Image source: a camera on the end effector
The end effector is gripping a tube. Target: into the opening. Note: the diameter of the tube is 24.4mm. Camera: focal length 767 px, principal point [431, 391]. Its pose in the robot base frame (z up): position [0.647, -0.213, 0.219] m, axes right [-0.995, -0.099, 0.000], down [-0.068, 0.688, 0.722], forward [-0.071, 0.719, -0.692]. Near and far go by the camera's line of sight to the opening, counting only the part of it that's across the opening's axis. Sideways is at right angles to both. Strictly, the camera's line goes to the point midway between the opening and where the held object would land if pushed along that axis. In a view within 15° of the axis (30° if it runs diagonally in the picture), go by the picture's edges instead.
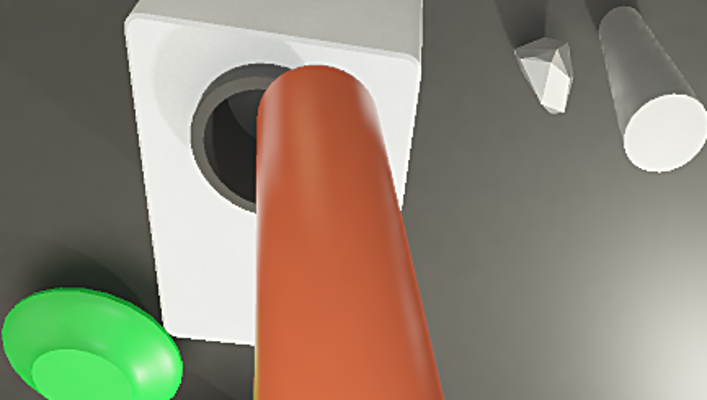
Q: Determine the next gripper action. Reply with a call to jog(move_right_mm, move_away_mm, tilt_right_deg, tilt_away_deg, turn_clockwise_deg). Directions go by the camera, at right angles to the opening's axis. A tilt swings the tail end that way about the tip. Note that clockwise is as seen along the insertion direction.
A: jog(-8.6, 15.1, -8, 4, 0)

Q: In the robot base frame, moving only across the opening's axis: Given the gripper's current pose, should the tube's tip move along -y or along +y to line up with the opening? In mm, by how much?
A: +y, 12.5 mm

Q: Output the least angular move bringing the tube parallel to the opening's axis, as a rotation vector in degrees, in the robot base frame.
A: [-2, 9, 0]

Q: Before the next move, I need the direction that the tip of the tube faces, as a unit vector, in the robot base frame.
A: [0.15, 0.03, -0.99]
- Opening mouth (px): [269, 151]
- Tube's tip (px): [318, 125]
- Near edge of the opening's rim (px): [282, 93]
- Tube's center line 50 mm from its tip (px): [335, 272]
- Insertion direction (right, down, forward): [0.00, -0.72, 0.69]
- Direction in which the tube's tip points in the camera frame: [-0.15, -0.70, 0.69]
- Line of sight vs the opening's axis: 31°
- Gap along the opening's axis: 9.7 mm
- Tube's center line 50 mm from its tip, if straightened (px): [286, 278]
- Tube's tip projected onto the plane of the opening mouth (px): [323, 102]
